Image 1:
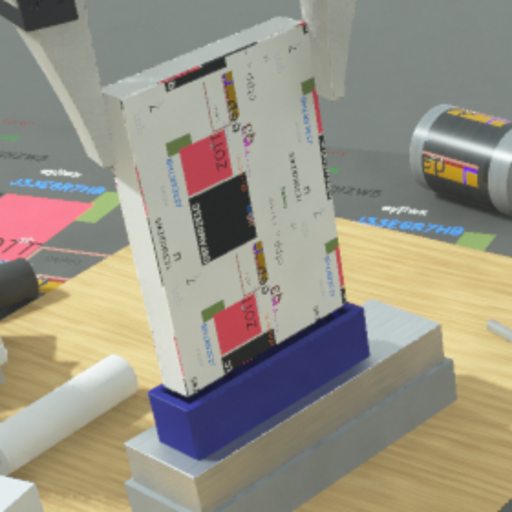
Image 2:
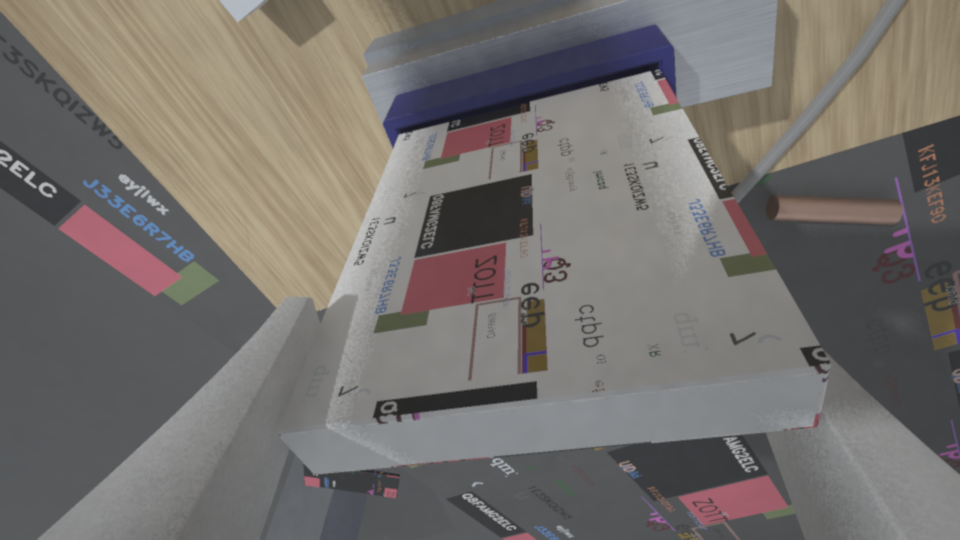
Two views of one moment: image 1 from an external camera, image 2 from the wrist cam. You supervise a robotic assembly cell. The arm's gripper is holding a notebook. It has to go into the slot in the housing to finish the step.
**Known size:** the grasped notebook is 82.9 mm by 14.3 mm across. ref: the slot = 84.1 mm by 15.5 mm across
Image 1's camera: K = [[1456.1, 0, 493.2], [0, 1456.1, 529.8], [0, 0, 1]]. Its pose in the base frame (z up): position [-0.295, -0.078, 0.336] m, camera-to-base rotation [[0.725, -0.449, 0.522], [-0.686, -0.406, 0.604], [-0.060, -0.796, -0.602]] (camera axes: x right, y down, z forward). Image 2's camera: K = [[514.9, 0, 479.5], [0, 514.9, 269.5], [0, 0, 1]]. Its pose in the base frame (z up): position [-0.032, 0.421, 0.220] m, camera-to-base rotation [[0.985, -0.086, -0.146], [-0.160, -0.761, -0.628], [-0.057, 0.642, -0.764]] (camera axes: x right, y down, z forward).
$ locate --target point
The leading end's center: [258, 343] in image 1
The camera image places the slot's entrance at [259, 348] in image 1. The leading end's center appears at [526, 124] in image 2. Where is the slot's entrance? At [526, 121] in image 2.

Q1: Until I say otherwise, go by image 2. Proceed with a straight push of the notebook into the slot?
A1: Yes. It's lined up and straight, so slide it straight in.
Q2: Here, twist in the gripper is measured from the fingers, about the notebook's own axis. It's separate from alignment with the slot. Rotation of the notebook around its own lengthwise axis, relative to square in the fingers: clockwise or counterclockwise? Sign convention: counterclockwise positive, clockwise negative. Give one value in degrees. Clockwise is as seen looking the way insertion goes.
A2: 15
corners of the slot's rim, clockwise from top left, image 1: [162, 390], [322, 298], [350, 309], [189, 402]
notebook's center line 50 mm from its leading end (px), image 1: [236, 223]
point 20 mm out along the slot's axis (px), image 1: [251, 301]
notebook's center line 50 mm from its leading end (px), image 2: [527, 210]
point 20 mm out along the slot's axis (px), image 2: [527, 149]
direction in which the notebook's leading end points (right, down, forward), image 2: [0.06, -0.64, 0.76]
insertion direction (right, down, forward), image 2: [0.06, -0.64, 0.76]
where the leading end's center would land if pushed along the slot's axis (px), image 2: [526, 121]
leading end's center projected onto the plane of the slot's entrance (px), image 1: [259, 348]
